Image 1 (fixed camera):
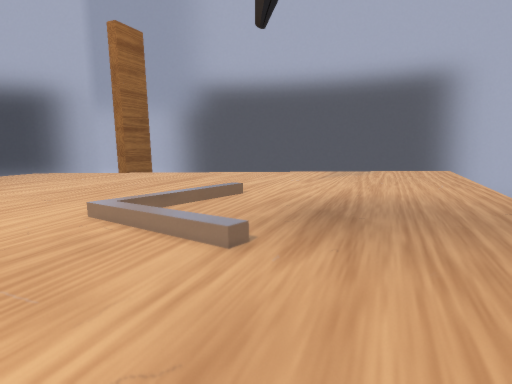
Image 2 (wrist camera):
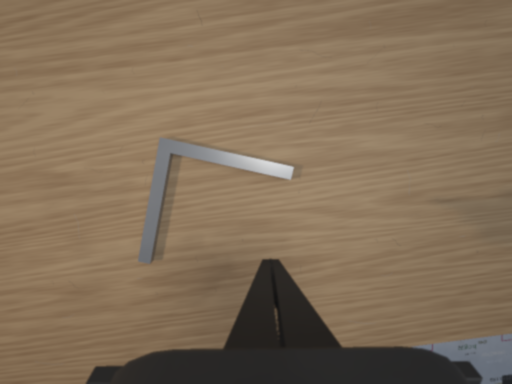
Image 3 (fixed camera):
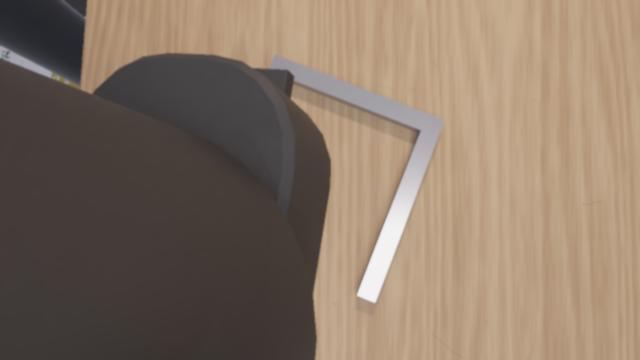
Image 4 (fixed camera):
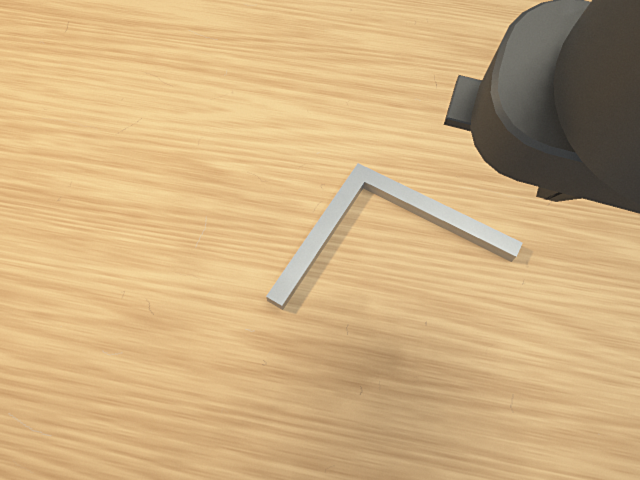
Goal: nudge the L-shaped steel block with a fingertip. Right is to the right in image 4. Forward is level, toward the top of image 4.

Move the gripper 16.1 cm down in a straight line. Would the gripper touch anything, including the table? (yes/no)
yes
